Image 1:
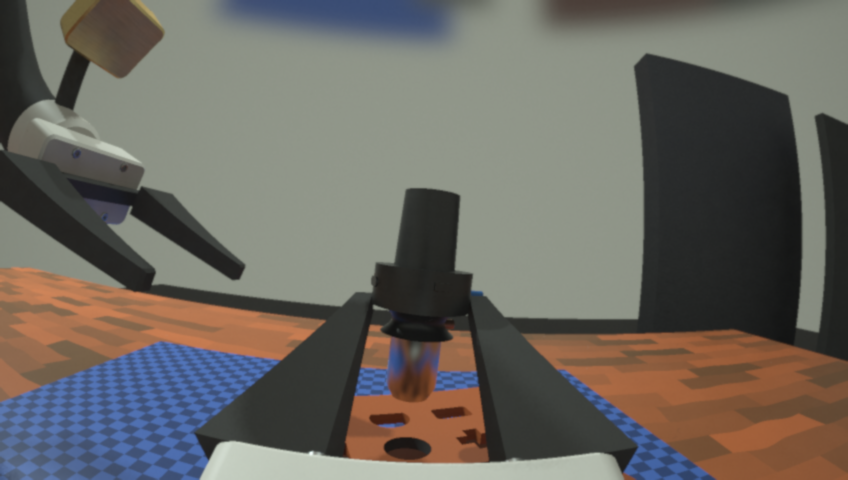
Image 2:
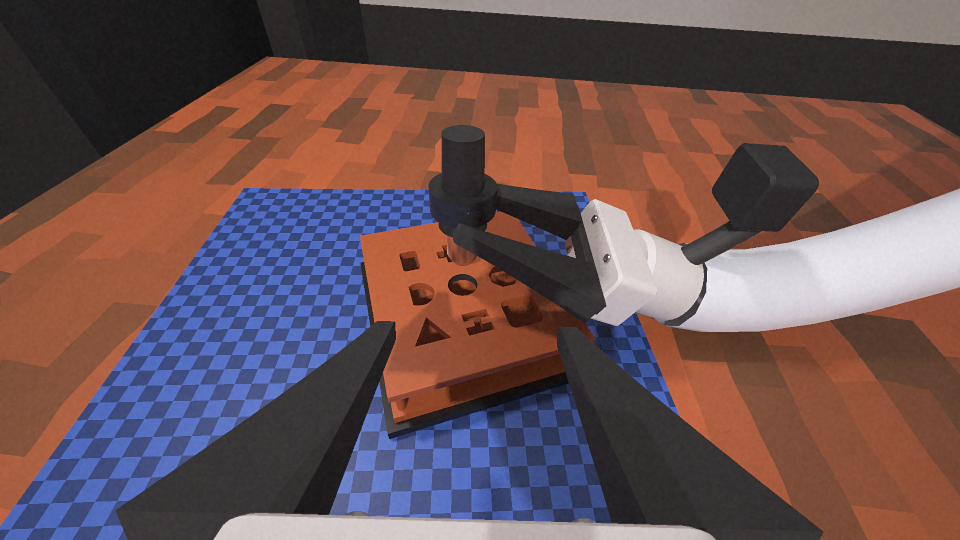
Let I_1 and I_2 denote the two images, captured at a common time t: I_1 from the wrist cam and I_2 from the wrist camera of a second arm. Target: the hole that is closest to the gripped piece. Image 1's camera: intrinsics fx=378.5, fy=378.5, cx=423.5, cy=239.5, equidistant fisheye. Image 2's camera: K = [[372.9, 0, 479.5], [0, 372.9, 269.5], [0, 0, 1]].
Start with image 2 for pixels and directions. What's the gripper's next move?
Tilt the gripped piece's rear end 4° toward the camera, pivoting on its tip. Then push it straight in.
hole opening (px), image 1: (407, 447)
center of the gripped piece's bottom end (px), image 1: (409, 395)
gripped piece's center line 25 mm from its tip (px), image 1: (416, 332)
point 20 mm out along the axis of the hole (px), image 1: (409, 403)
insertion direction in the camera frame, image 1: [-0.05, 1.00, -0.02]
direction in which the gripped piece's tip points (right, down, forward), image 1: [-0.11, 0.99, -0.03]
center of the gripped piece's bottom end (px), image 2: (462, 258)
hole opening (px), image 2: (462, 284)
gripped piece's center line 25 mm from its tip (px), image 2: (462, 224)
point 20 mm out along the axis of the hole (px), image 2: (462, 262)
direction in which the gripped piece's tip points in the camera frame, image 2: [-0.03, 0.75, 0.67]
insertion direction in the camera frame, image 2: [-0.04, 0.70, 0.71]
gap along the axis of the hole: 23.5 mm
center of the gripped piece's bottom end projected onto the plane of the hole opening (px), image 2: (462, 284)
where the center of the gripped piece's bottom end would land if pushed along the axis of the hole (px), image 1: (407, 447)
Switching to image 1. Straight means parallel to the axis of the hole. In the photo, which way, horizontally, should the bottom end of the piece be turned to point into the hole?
Right
